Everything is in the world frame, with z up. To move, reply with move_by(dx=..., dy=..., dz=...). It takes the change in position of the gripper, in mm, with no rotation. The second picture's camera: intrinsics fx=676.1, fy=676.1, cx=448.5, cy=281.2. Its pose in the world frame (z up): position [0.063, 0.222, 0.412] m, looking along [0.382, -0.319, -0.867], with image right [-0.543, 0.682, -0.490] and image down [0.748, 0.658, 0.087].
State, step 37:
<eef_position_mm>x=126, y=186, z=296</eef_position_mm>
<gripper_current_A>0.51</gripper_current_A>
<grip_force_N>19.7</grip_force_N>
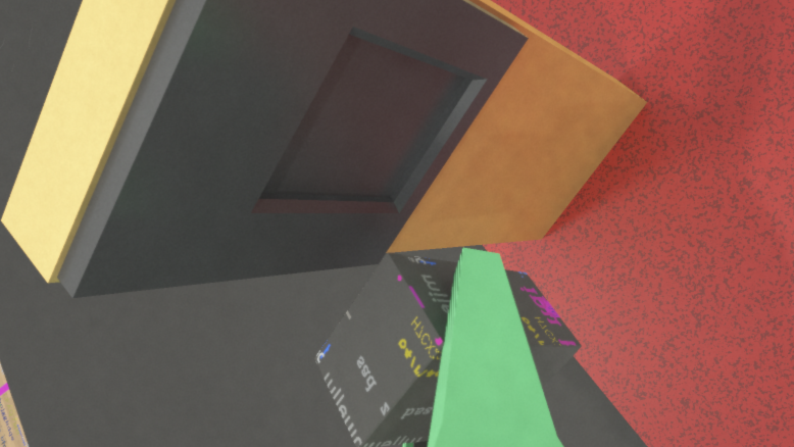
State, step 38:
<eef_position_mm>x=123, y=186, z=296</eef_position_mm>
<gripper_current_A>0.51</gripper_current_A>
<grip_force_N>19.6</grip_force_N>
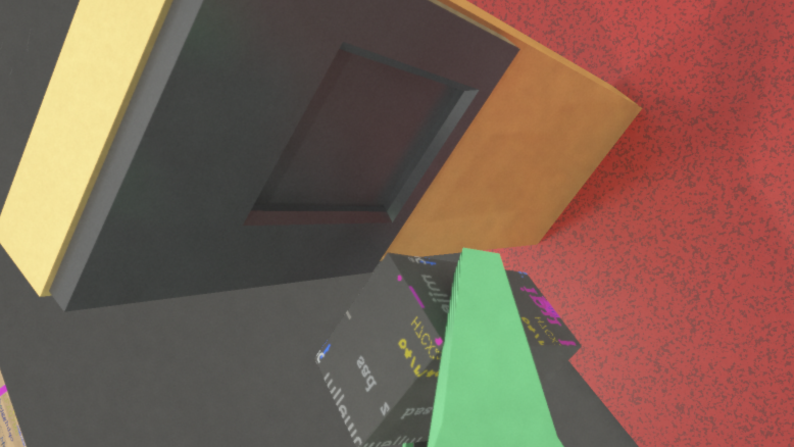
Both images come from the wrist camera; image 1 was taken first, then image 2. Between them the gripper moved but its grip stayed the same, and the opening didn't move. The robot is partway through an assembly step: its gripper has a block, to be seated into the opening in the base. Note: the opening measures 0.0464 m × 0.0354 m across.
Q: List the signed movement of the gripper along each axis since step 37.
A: x=-3, y=0, z=0
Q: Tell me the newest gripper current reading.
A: 0.51 A
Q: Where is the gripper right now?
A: x=123, y=186, z=296
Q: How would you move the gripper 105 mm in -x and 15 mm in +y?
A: move_by(dx=-105, dy=15, dz=0)
